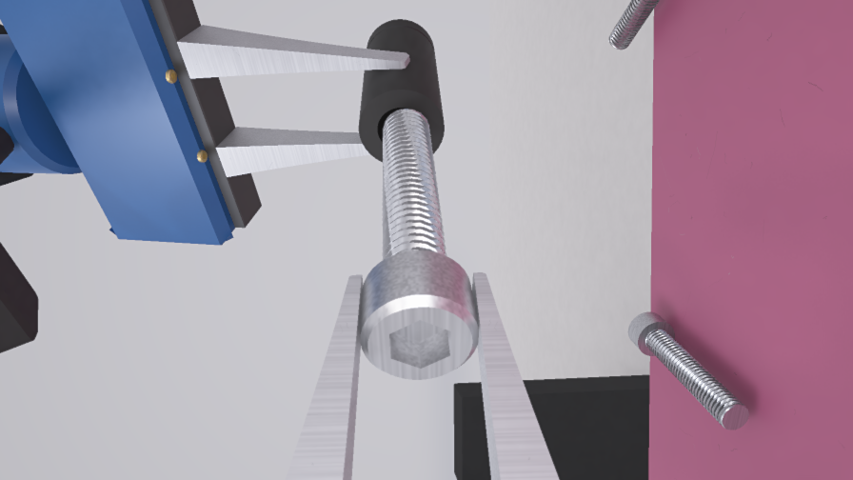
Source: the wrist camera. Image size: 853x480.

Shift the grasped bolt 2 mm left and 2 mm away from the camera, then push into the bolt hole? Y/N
No. Tilt the grasped bolt's back end 2 deg away from the camera, pivoting on its leading end. Then make that move, and slide it straight in.
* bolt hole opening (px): (401, 129)
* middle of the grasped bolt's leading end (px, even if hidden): (406, 129)
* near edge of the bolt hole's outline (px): (401, 107)
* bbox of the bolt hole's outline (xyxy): [377, 107, 425, 150]
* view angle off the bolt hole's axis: 28 deg
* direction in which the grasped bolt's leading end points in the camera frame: [-0.06, -0.60, 0.80]
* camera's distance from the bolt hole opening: 20.8 cm
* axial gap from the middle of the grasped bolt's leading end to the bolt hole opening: 2 mm
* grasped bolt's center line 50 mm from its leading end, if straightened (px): (408, 217)
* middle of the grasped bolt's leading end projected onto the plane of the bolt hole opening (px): (406, 125)
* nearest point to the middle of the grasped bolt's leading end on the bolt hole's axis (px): (401, 133)
